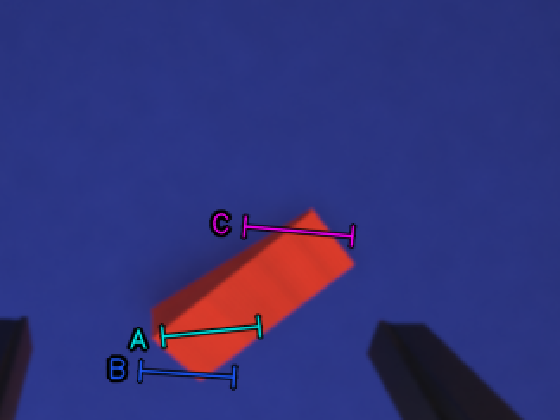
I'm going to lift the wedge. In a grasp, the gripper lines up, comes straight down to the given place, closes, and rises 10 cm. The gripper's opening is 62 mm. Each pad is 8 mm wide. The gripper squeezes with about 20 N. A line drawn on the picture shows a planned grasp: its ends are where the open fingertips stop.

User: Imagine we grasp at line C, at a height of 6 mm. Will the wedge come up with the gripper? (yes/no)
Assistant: no
